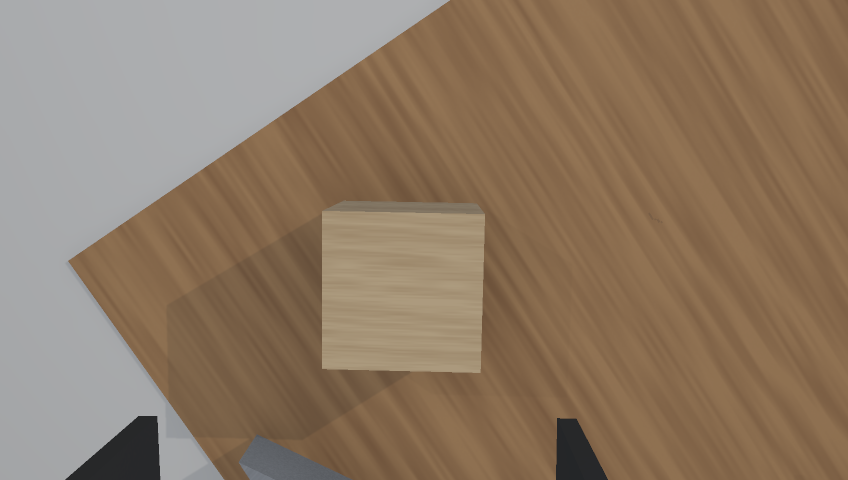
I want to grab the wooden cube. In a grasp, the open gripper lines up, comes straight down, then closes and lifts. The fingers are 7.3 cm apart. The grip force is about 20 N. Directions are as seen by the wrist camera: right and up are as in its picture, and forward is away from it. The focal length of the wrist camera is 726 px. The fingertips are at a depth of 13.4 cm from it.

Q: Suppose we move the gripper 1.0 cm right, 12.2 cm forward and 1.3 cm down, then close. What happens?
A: The fingers miss it, and close on air.

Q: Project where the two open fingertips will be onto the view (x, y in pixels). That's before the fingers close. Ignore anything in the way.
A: (314, 396) and (521, 398)

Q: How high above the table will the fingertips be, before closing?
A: 2.9 cm
